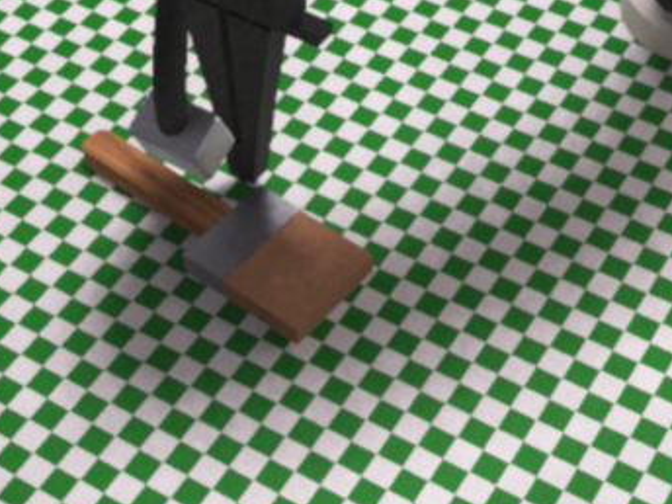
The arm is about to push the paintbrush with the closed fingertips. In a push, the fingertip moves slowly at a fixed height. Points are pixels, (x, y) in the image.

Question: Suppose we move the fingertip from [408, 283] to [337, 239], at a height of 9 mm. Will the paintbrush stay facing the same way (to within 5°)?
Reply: No
